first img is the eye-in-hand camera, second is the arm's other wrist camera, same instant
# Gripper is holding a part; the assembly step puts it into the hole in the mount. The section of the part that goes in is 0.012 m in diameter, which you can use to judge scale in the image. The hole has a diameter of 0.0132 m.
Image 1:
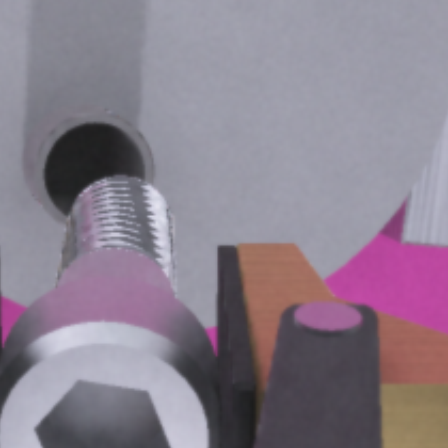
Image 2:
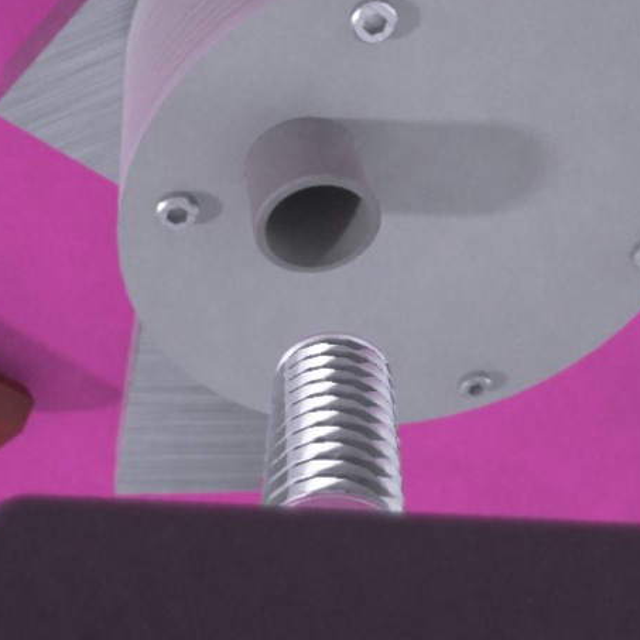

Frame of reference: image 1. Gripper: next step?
Swing the part's back end 12 degrees right and 11 degrees up in the image, pivoting on its leading end. Move the part 0.11 cm right and 0.24 cm up in the image. Then push it straight in.
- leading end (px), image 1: [121, 224]
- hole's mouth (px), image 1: [94, 173]
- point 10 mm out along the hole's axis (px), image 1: [108, 184]
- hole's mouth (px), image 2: [318, 227]
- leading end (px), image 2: [333, 378]
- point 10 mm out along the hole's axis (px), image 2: [332, 285]
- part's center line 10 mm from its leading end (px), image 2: [332, 451]
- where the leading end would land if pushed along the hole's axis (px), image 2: [299, 221]
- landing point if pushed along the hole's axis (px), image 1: [86, 191]

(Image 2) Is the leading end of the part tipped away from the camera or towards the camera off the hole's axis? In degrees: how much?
15 degrees away

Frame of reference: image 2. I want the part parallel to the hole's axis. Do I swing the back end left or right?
right

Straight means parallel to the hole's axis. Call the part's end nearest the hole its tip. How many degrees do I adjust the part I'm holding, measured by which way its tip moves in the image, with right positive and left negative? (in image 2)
-8°
